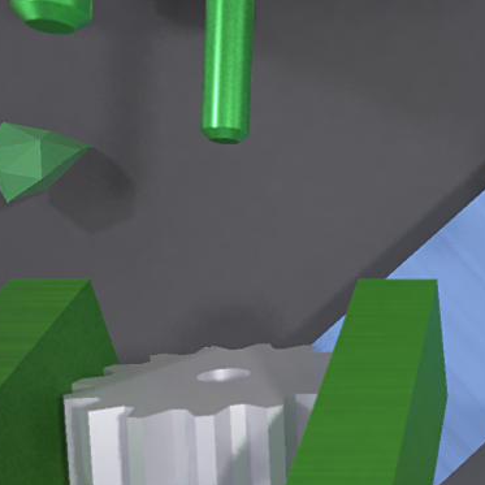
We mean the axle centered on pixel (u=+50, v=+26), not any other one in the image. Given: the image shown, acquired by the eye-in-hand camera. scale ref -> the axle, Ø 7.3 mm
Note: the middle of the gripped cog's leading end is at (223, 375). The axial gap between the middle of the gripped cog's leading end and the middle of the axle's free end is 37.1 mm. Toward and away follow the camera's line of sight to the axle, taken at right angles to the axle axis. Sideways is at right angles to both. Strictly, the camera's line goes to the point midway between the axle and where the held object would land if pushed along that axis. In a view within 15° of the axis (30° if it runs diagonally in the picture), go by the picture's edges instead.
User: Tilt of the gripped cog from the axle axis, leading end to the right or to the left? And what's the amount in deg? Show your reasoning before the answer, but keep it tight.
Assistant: Leading end at (223, 375)
10 mm back along its center line: (226, 439)
If it were straight, that would be at (220, 442)
The difference has a component of 6.8 px to the right
At about 7.11 px/mm, that's 6.8 / 7.11 = 1.0 mm
Its back end leans asin(1.0 / 10) = 6° that way, so its leading end points to the left
Answer: 6 degrees left
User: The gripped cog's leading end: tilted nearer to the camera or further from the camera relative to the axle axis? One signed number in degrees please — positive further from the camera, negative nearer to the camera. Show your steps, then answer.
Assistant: If it were straight, the gripped cog would be seen about 91° from end-on
It's seen about 104° from end-on
Its back end leans 104 - 91 = 13° further from the camera, so its leading end points nearer to the camera
Answer: -13
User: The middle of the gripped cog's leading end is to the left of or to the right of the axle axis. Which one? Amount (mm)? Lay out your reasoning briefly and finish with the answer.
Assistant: Leading end at (223, 375), axle at (50, 26)
Gap along the axis ≈ 37.1 mm
Pushed straight on, it lands at (232, 135)
Its miss has a component of 180.4 px to the right
Scale that way ≈ 8.51 px/mm
Offset = 180.4 / 8.51 = 21.2 mm
Answer: 21.2 mm right
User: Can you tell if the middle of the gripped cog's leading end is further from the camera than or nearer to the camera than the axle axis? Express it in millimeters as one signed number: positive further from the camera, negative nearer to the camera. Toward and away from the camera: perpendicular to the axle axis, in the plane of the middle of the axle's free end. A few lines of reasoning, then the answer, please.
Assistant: Leading end at (223, 375), axle at (50, 26)
Gap along the axis ≈ 37.1 mm
Pushed straight on, it lands at (232, 135)
Its miss has a component of 84.5 px further from the camera
Scale that way ≈ 2.13 px/mm
Offset = 84.5 / 2.13 = 39.7 mm
Answer: 39.7
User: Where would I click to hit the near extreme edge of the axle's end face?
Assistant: (48, 19)
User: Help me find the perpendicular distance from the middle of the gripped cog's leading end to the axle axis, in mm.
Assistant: 44.9
